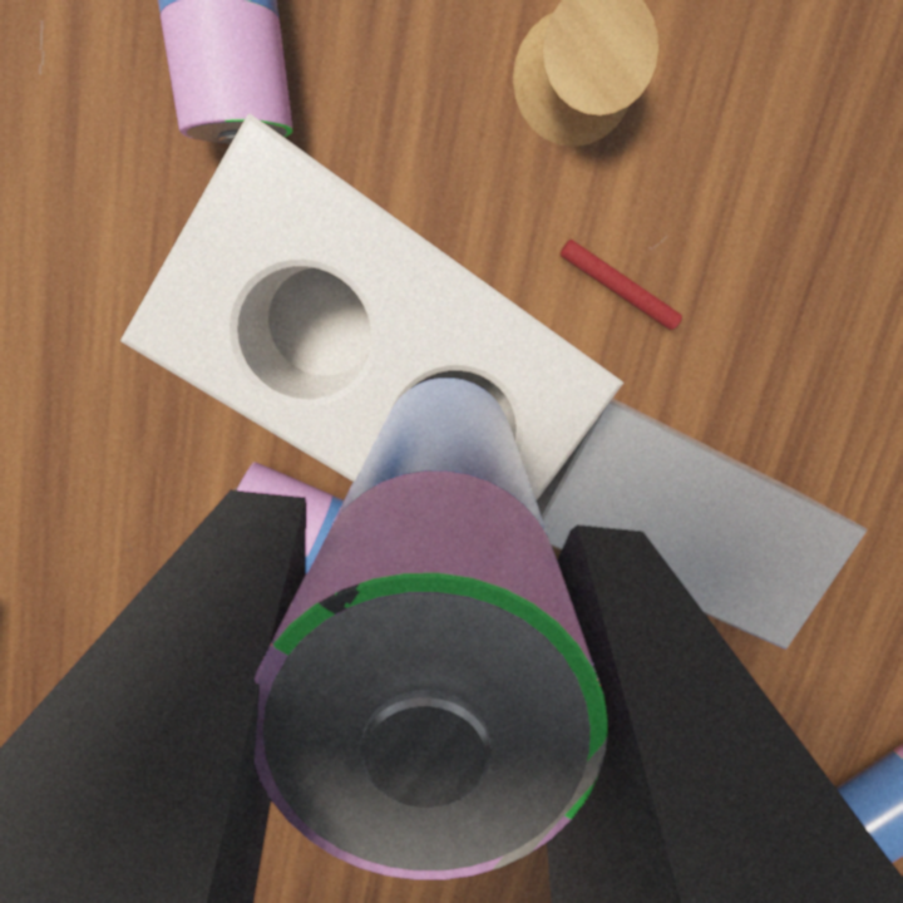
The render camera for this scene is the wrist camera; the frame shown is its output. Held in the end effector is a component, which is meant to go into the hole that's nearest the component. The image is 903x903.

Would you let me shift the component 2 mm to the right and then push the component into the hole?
Not yet. Tilt the component's tail end 5° to the right, pivoting on its tip. Then make that move, and push it straight in.
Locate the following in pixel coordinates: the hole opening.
[455, 433]
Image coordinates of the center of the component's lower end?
[446, 441]
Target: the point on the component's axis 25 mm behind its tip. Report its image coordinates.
[443, 491]
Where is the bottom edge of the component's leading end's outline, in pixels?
[447, 502]
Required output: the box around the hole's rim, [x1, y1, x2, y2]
[392, 370, 517, 492]
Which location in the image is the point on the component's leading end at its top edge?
[446, 378]
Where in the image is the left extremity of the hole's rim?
[392, 434]
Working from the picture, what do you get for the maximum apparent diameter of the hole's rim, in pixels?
125
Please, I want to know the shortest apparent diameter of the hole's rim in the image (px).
120
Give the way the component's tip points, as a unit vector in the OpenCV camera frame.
[0.00, -0.26, 0.96]
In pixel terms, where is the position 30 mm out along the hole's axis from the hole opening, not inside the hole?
[475, 489]
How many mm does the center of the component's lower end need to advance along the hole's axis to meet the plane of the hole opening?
Can't tell exactly from nearly end-on: about 0 to 10 mm. A side view would help.
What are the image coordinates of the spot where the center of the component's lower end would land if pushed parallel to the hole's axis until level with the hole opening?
[443, 431]
